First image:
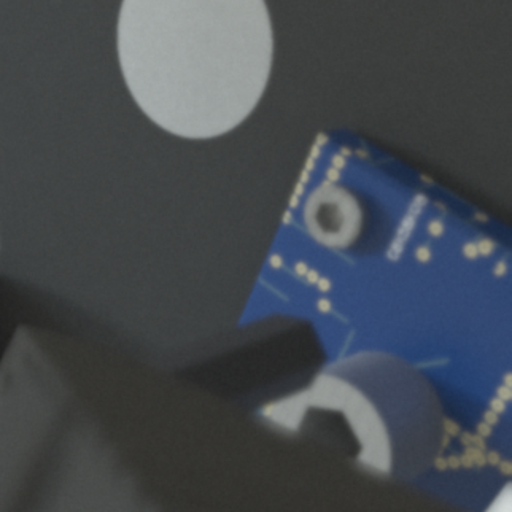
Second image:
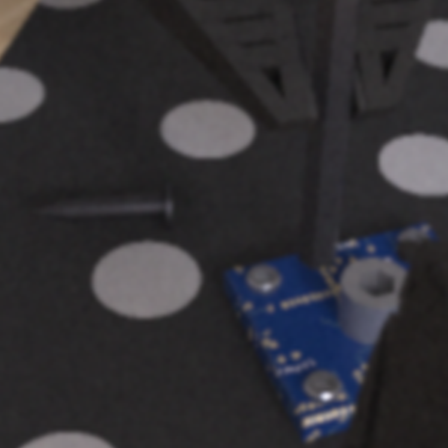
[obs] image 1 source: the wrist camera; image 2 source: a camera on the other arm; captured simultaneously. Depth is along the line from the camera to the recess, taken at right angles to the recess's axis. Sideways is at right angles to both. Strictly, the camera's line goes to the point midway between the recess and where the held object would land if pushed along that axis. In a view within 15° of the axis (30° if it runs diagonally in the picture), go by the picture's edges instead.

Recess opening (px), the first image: (327,441)
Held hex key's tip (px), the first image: (296,349)
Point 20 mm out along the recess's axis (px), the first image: (184,508)
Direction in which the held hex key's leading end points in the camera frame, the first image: [0.77, -0.19, 0.61]
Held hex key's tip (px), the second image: (316,258)
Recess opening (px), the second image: (376,282)
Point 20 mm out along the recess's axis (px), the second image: (388,195)
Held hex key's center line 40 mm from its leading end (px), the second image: (335,57)
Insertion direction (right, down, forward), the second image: [-0.06, 0.79, 0.61]
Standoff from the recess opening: 11 mm
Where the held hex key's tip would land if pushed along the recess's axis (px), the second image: (312,305)
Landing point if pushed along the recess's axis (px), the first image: (371,319)
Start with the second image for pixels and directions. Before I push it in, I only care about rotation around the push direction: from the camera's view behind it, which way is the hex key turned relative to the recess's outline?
Clockwise
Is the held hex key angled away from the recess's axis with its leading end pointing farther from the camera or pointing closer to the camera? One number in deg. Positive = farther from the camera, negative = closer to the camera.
0
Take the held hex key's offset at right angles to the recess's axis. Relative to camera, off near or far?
Near
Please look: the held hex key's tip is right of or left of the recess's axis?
Left
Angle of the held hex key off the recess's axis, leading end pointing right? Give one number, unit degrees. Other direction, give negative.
0
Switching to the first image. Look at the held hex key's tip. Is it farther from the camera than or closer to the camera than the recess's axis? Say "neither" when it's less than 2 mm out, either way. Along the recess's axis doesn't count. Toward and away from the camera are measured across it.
Closer
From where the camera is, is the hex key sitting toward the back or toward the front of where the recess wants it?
front
